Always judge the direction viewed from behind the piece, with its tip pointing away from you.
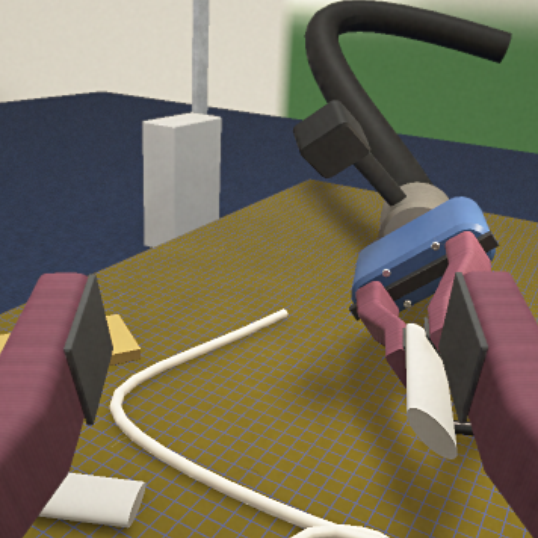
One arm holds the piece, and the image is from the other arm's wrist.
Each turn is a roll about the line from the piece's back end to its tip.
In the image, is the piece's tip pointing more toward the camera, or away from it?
toward
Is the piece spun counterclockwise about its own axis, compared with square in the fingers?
no
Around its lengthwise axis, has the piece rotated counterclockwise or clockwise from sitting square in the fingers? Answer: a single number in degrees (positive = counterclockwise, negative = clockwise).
-8
